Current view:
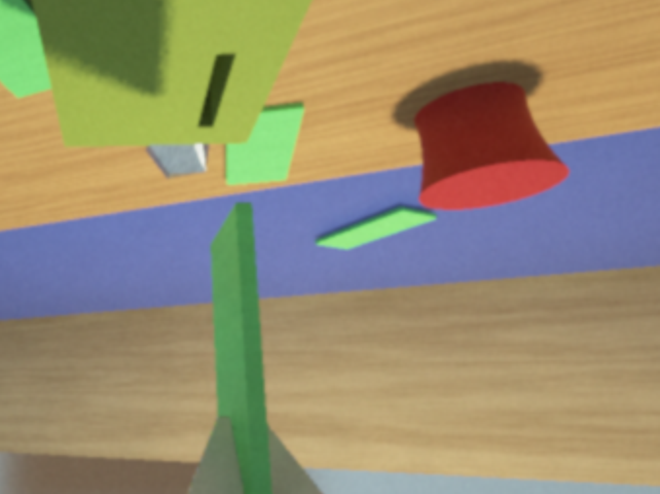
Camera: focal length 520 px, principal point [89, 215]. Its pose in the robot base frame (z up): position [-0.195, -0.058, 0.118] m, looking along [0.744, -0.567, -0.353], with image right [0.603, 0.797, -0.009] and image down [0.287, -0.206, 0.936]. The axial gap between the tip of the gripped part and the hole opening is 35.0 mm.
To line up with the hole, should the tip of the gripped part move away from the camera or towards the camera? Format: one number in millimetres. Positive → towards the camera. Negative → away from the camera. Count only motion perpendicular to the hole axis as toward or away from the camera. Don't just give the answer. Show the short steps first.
Tip at [228, 225], hole at [214, 94]
Gap along the axis ≈ 35.0 mm
Pushed straight in, it lands at [216, 88]
Its miss has a component of 6.5 px towards the camera
Scale that way ≈ 2.31 px/mm
Offset = 6.5 / 2.31 = 2.8 mm
Final answer: -2.8
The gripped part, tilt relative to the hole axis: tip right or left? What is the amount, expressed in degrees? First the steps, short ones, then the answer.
Tip at [228, 225]
30 mm back along its center line: [236, 370]
If it were straight, that would be at [241, 369]
The difference has a component of 5.4 px left
At about 5.26 px/mm, that's 5.4 / 5.26 = 1.0 mm
Its back end leans asin(1.0 / 30) = 2° that way, so its tip points right
Final answer: Right, 2 degrees
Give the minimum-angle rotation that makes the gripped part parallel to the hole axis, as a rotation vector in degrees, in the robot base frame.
[-3, -1, 0]
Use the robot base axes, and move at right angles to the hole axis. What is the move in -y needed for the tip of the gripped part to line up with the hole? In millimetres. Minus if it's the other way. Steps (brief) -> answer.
Move right ≈ -0.5 mm, along [0.37, 0.93, 0.00]
Move away from the camera ≈ 2.8 mm, along [0.93, -0.37, 0.00]
y: -0.5 × 0.93 + 2.8 × -0.37 = -1.5 mm
Final answer: 1.5
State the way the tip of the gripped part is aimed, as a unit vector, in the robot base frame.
[-0.02, 0.05, -1.00]
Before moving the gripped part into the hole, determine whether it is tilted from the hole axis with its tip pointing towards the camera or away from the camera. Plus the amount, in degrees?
Towards, 2 degrees
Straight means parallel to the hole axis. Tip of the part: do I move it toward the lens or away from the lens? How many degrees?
Away from the lens, 2°
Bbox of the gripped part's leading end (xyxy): [210, 202, 252, 243]
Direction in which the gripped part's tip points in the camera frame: [0.03, -0.95, 0.31]
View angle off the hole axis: 57 degrees
